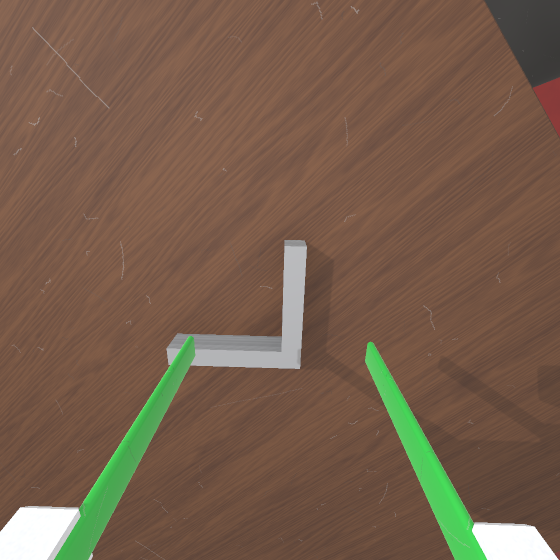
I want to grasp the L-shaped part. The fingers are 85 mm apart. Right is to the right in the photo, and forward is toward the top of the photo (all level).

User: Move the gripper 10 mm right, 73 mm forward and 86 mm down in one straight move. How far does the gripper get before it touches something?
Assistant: About 103 mm

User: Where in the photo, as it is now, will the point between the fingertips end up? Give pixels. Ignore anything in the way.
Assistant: [296, 191]

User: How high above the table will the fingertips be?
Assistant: -9 mm

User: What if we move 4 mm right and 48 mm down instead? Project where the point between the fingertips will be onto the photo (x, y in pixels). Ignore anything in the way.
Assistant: [287, 308]

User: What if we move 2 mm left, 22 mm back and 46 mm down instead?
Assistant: [277, 339]

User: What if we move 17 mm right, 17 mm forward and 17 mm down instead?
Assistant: [312, 303]

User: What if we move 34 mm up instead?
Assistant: [278, 398]

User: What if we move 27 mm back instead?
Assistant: [280, 393]

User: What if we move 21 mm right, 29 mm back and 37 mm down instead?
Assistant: [313, 356]
